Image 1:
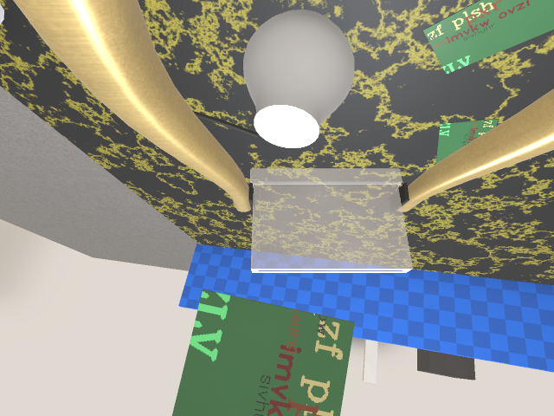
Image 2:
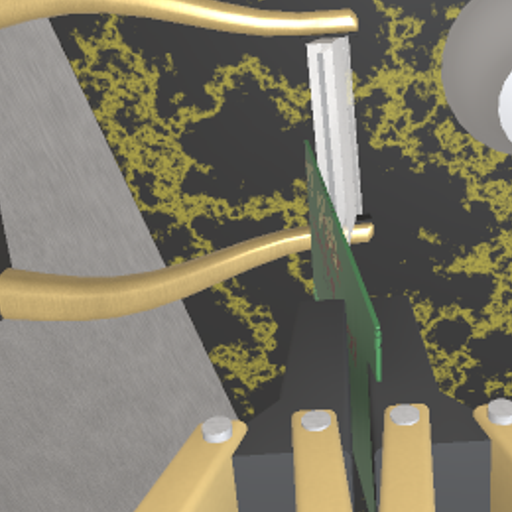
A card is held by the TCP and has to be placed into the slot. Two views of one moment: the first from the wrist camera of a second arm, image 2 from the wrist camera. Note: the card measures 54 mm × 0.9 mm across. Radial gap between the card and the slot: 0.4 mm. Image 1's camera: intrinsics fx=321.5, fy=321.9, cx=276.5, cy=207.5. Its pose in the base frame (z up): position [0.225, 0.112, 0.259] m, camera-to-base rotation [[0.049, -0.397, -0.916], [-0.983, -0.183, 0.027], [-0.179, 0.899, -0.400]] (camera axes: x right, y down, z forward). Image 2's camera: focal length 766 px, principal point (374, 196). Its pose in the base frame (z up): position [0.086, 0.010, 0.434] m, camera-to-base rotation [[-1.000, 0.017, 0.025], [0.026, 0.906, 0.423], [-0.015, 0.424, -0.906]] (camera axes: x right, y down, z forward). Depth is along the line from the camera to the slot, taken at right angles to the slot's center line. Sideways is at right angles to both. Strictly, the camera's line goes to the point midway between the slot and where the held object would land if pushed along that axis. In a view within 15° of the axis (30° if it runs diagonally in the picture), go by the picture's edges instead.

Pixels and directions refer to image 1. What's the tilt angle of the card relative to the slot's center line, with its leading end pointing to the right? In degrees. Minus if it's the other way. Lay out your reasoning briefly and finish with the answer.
Leading end at (278, 305)
30 mm back along its center line: (259, 397)
If it were straight, that would be at (278, 405)
The difference has a component of 20.9 px to the left
At about 3.1 px/mm, that's 20.9 / 3.1 = 6.7 mm
Its rear end leans asin(6.7 / 30) = 13° that way, so its leading end points to the right
So: +13

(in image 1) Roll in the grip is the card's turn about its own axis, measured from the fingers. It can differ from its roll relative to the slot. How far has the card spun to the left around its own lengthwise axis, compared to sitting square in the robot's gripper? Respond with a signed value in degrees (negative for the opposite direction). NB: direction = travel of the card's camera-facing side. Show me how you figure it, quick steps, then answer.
Across its leading end, its midline runs from (206, 290) to (350, 321)
Square in the fingers, that would run from (207, 290) to (350, 321)
So it's rolled about 1° to the right
So: -1

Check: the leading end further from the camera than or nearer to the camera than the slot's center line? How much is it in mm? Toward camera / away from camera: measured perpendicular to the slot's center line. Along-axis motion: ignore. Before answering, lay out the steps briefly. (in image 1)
Image 1: leading end at (278, 305), slot at (330, 270)
Image 2: leading end at (311, 229), slot at (328, 149)
Let g be the gap along the axis, d the offset away from image 1's camera, and s the offset to the right in image 1
s ≈ -19.4 mm
In image 1 it looks 11.2 mm out along the axis: 0.97 g + 0.23 d + 0.02 s = 11.2
In image 2 it looks 6.1 mm across the axis (right is positive): 0.8 d - 0.6 s = 6.1
Solving: g = 13.6 mm, d = -6.9 mm
So: 6.9 mm nearer

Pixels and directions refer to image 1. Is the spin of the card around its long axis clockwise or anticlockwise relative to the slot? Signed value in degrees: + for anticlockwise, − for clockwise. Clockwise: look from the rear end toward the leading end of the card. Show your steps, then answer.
Across its leading end, its midline runs from (206, 290) to (350, 321)
Matched to the slot, that would run from (207, 290) to (351, 321)
So it's rolled about 2° clockwise
So: -2

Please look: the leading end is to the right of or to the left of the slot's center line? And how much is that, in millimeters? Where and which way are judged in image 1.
19.4 mm left

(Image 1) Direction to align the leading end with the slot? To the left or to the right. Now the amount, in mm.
19.4 mm right

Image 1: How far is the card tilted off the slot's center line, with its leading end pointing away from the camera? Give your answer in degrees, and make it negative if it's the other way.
-13

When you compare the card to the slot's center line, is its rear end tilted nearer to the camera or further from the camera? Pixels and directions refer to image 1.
Further
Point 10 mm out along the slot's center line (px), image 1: (332, 297)
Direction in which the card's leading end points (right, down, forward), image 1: [0.20, -0.96, 0.18]
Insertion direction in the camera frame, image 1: [0.00, -0.91, 0.42]
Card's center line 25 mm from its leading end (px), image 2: (326, 276)
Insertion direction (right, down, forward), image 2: [0.04, -0.26, 0.97]
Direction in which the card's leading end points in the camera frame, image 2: [-0.22, -0.43, 0.88]
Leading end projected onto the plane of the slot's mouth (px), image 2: (317, 216)
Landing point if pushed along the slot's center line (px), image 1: (278, 267)

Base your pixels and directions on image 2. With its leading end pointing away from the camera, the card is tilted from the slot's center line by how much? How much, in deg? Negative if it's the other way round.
-4

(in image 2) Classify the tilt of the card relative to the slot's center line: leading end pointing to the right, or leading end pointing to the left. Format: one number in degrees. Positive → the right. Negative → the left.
-18

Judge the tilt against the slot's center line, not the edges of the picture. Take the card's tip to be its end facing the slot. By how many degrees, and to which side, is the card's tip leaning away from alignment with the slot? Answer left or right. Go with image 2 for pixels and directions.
18 degrees, left
